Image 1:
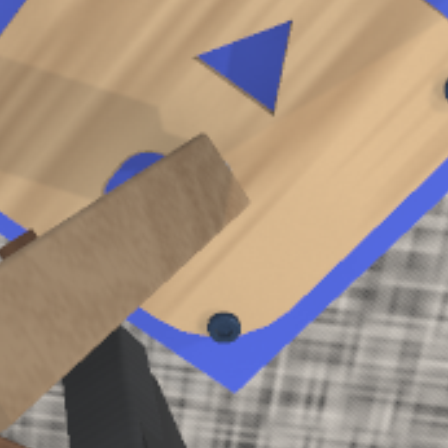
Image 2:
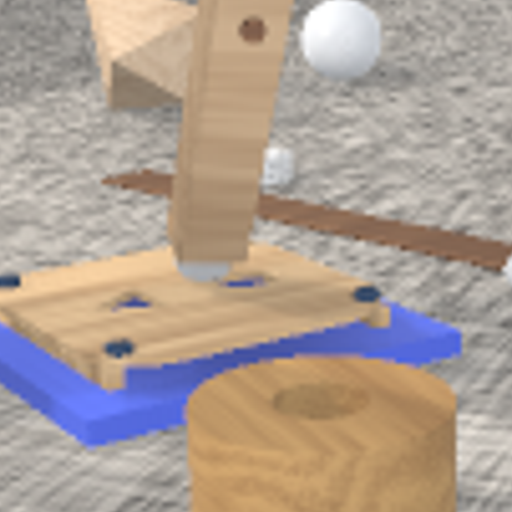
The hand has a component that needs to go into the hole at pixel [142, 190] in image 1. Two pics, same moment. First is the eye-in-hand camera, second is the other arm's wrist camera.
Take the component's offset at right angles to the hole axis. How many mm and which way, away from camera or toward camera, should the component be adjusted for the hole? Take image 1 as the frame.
2.8 mm away from the camera.

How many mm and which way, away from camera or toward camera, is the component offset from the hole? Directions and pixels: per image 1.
2.8 mm toward the camera.

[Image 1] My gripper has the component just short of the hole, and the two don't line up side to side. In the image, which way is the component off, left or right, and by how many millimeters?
Right, 8.0 mm

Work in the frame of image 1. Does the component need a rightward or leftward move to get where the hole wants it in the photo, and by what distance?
Leftward, 8.0 mm

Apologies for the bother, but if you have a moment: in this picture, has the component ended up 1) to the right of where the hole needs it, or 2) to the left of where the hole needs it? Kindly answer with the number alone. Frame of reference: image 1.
1

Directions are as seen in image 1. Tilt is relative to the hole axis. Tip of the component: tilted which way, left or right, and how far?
17.2° to the right

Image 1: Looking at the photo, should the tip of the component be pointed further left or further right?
It should be pointed further left.

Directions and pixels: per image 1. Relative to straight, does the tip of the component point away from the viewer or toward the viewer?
away

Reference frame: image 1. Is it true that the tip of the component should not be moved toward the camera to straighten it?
No

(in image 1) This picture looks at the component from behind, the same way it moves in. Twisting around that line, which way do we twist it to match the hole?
Counterclockwise.

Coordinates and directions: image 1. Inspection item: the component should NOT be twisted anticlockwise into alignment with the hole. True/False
False

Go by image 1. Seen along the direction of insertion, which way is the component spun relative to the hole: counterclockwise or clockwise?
It's spun clockwise.
